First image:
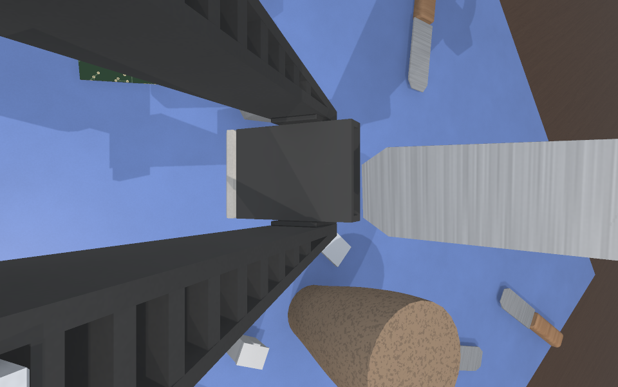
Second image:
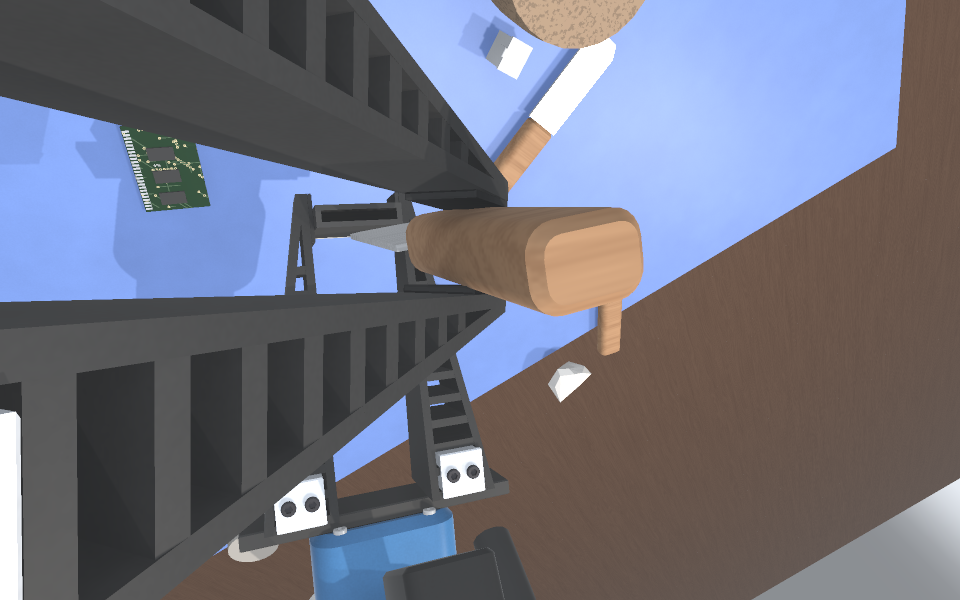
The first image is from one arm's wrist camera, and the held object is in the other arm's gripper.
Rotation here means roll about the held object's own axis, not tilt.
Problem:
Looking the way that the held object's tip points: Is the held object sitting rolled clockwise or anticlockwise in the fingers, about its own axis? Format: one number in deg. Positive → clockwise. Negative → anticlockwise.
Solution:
-13
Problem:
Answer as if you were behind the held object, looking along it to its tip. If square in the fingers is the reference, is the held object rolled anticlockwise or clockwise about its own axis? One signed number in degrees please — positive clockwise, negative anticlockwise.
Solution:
-13
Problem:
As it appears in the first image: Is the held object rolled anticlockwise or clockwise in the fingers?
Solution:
Anticlockwise
